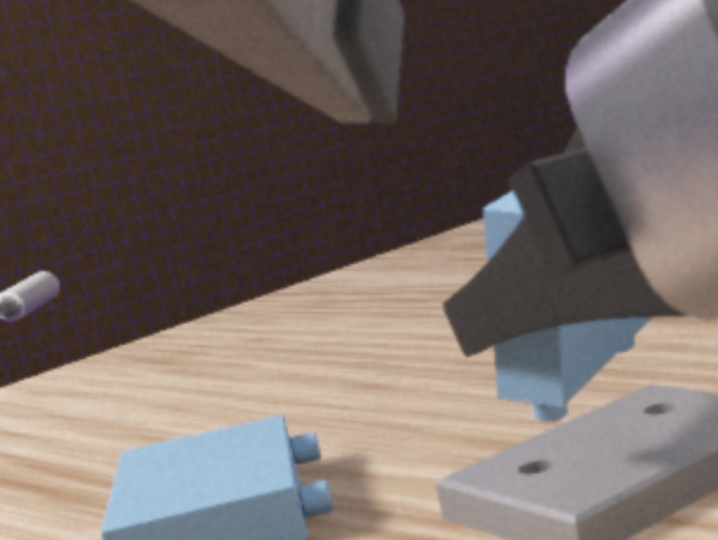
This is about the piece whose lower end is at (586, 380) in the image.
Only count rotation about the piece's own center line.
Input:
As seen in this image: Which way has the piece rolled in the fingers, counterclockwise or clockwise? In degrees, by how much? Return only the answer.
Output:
24° counterclockwise
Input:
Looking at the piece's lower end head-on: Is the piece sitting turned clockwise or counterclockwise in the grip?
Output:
clockwise
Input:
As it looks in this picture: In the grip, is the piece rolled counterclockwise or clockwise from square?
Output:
counterclockwise
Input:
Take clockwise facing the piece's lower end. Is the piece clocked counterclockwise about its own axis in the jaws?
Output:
no
